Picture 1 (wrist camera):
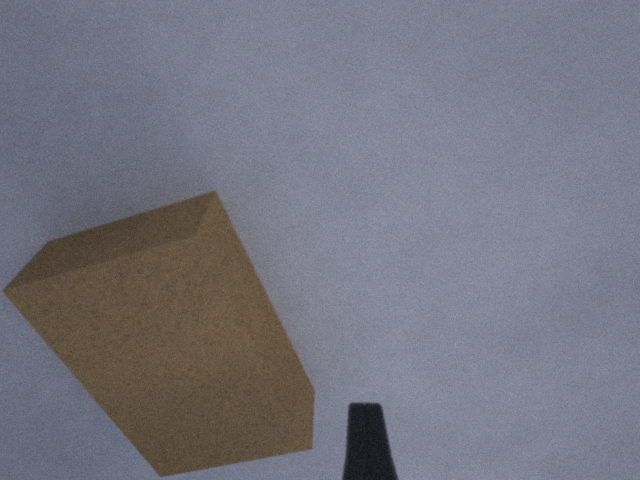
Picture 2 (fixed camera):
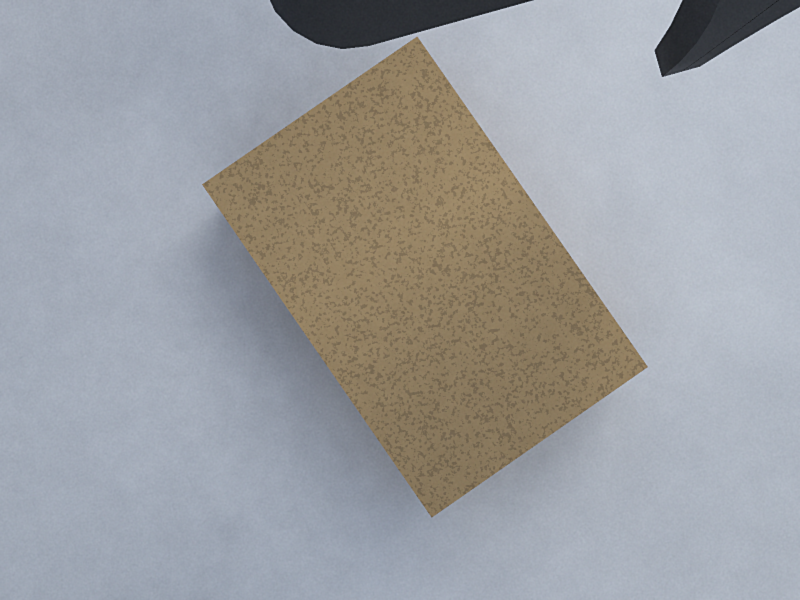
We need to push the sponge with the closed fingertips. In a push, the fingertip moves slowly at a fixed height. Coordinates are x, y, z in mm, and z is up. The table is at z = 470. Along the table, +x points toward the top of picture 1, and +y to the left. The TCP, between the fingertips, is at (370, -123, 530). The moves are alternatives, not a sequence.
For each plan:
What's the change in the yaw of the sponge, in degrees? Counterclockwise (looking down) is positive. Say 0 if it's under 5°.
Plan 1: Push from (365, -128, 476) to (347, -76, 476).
0
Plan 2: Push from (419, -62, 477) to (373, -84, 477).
-20
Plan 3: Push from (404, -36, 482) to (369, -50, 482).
0
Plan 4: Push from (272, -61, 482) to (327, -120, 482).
19
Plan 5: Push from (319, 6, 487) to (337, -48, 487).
0
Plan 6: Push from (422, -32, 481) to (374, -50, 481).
0
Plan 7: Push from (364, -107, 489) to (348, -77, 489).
0
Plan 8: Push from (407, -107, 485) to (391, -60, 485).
17
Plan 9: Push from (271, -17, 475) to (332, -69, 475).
27
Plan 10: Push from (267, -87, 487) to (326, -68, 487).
0
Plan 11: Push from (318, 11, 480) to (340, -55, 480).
0
